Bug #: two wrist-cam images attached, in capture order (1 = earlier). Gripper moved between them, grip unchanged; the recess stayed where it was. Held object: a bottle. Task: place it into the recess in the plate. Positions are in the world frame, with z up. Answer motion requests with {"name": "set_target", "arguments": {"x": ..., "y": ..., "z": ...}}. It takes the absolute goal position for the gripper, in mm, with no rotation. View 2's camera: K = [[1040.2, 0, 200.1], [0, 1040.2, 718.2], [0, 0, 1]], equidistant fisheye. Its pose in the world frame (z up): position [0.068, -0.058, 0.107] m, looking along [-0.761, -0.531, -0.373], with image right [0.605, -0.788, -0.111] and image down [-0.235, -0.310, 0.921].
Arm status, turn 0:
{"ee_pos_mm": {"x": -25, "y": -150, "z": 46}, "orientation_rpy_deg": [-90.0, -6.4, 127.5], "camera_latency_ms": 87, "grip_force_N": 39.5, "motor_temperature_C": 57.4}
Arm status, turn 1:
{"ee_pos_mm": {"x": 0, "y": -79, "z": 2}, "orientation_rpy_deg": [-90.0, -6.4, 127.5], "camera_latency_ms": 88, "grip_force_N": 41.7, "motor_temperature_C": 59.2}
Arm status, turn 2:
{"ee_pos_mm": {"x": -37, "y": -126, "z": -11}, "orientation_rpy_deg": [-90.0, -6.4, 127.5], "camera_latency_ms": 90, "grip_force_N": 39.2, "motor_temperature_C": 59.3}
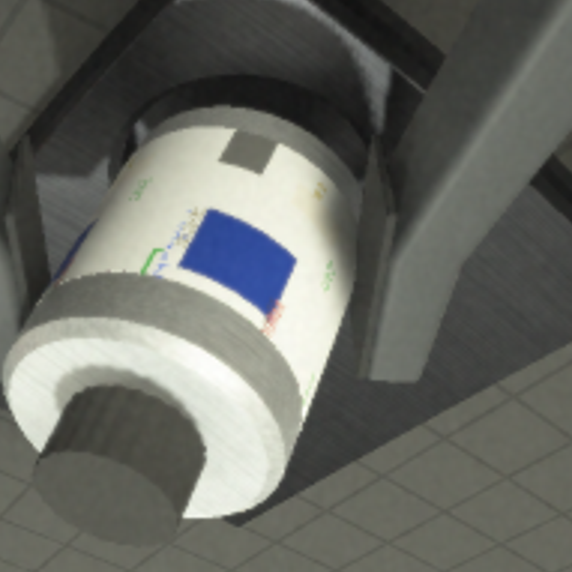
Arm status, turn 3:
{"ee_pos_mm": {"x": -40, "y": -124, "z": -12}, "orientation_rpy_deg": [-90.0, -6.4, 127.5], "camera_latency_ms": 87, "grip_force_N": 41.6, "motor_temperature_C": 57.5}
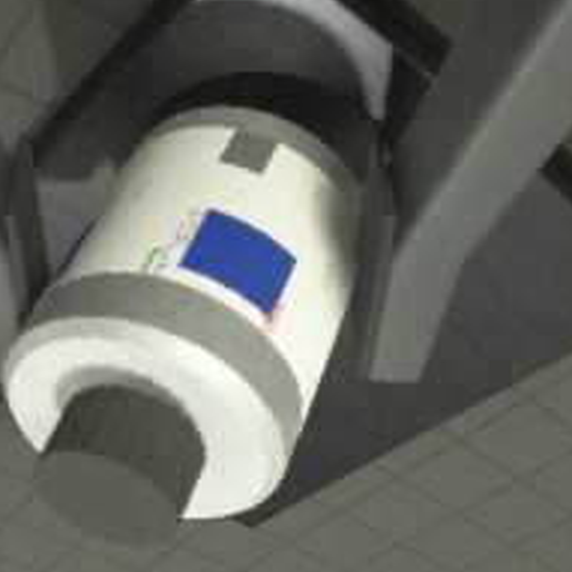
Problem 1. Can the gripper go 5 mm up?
{"name": "set_target", "arguments": {"x": -40, "y": -124, "z": -7}}
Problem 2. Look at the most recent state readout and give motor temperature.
57.5 C
